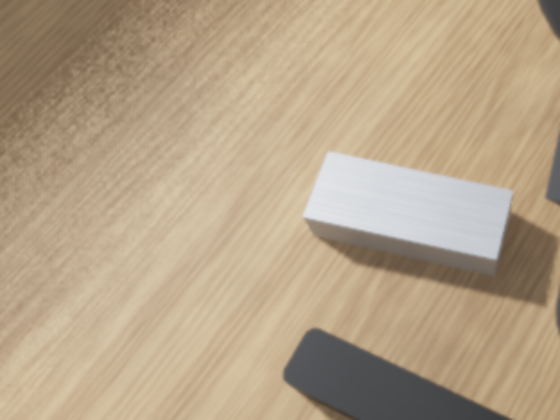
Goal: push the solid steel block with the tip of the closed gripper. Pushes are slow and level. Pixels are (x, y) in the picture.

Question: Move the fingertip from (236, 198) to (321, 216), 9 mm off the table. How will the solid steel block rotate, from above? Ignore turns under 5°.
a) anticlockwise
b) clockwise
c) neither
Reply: c
